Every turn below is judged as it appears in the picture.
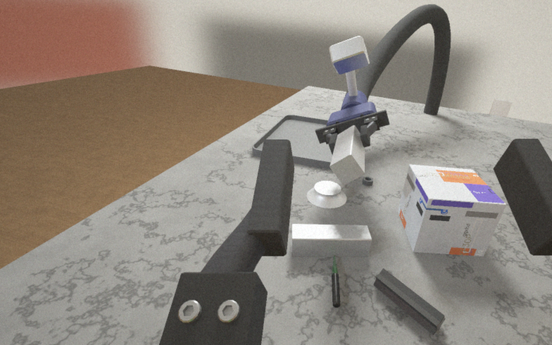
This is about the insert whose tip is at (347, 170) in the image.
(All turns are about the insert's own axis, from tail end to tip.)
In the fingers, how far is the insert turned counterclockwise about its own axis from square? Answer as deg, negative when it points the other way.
16
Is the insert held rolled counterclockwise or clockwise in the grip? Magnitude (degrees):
16 deg counterclockwise
